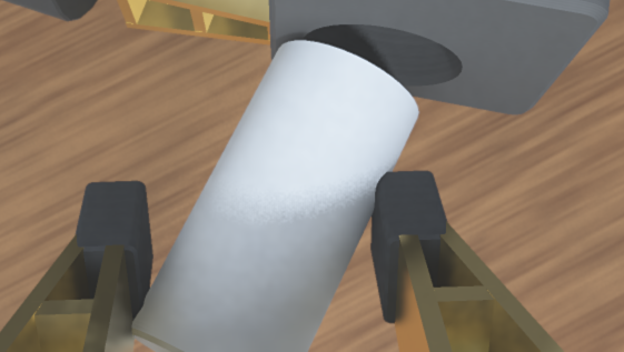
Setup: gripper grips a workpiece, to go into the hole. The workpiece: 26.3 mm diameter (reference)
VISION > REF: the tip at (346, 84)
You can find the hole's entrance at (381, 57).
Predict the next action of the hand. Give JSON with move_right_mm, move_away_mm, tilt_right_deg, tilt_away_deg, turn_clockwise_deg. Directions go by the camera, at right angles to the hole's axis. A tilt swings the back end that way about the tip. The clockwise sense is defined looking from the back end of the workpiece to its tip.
{"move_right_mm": 4.9, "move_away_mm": -1.6, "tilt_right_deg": 15, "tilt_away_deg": 4, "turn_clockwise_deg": 0}
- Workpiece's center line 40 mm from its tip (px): (240, 295)
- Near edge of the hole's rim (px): (387, 27)
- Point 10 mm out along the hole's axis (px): (371, 112)
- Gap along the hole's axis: 5.5 mm
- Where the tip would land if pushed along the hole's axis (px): (352, 55)
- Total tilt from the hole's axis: 15°
